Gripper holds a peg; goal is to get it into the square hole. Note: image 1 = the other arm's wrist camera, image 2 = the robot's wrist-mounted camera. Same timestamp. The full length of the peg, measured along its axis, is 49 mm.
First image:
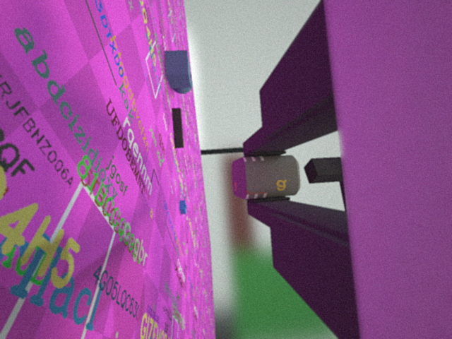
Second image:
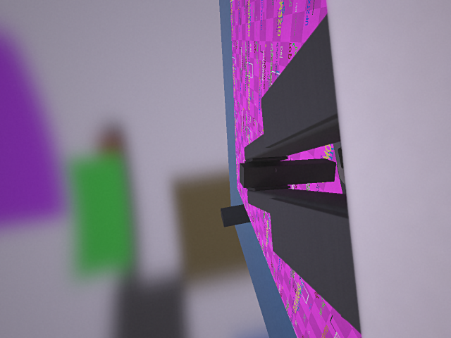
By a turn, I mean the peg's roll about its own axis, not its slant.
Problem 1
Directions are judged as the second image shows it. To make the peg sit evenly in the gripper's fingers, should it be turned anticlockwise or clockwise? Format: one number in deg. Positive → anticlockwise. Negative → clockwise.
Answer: 17.8
